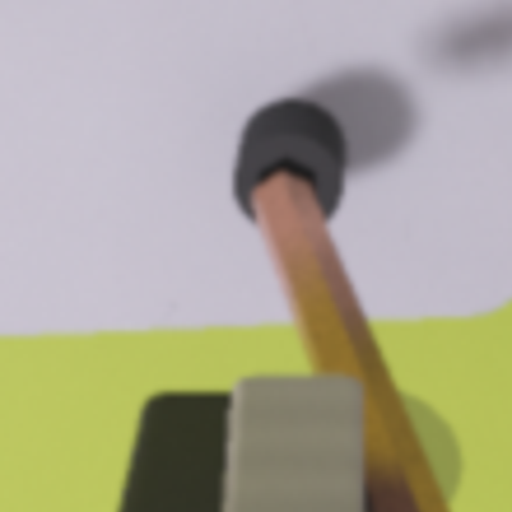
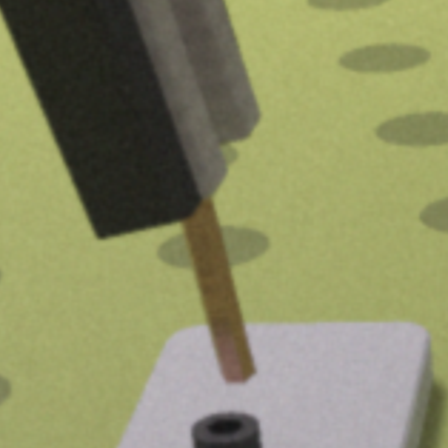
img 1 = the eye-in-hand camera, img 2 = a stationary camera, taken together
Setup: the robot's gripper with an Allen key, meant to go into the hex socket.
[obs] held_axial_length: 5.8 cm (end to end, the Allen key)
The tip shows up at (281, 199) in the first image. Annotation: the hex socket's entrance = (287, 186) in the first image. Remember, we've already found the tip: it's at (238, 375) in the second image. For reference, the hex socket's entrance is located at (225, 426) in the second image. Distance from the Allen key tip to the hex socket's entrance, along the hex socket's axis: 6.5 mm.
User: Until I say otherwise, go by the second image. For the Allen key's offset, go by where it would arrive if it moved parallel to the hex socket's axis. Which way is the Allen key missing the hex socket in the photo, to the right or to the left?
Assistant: It's missing it to the right.
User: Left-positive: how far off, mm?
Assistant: -2 mm
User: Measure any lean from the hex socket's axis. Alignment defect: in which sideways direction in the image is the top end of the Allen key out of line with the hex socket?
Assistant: Left
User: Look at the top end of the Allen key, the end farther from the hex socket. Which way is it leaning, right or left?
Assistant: Left
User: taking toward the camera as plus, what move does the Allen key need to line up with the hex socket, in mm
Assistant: -1 mm
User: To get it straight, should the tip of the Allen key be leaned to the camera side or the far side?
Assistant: Lean it 14° to the camera side.
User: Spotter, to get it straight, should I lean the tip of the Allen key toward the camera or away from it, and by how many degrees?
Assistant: Toward the camera, 14°
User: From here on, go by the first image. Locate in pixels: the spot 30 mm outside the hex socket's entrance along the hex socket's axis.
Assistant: (254, 433)
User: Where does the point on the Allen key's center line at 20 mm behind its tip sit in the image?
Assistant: (350, 371)
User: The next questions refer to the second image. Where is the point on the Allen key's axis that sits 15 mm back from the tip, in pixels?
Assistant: (211, 267)
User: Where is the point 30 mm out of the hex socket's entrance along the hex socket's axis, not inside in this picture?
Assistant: (195, 174)
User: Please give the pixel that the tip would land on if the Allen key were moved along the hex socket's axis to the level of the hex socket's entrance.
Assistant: (244, 427)
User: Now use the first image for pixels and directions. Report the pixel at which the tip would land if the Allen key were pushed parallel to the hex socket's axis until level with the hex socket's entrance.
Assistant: (287, 155)
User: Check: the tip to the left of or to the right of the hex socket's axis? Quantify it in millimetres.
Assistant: 0 mm
